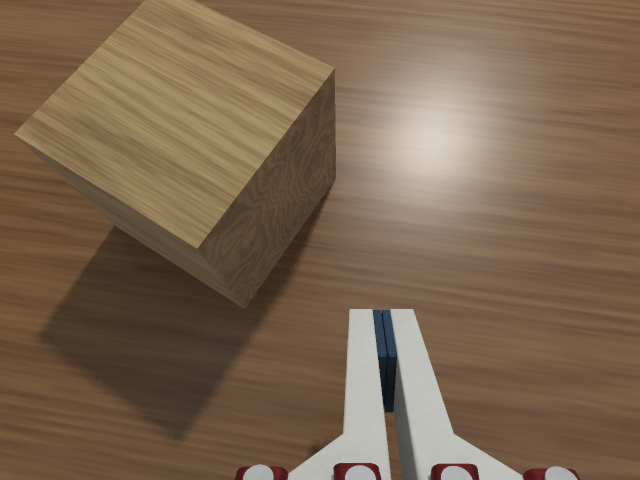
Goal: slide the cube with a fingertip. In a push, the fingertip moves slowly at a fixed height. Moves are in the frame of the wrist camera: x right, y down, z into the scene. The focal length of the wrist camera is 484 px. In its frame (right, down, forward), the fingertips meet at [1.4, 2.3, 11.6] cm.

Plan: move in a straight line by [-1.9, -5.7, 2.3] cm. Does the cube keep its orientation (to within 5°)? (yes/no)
no

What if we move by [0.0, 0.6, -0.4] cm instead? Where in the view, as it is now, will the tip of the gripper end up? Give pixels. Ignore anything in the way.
[382, 367]

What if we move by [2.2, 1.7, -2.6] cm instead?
[517, 460]

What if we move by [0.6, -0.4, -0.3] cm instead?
[407, 323]
